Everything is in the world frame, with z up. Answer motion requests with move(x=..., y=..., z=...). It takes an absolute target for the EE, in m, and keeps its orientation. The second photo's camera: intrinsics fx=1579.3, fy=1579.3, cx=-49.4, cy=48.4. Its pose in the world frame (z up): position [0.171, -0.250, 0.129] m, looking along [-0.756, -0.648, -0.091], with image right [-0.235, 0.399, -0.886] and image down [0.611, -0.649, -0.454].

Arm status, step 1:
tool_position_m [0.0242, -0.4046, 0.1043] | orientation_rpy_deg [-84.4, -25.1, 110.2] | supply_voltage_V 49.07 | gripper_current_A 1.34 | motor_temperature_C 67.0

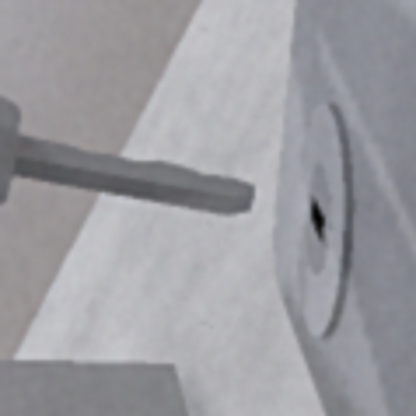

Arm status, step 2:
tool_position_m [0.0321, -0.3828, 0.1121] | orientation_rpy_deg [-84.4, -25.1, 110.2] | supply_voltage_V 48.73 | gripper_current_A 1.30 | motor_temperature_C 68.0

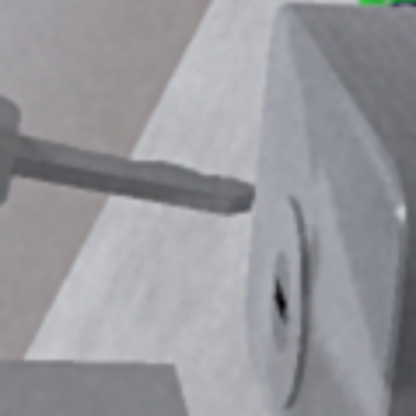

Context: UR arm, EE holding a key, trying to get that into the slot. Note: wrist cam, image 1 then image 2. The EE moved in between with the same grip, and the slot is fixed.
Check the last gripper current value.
1.30 A
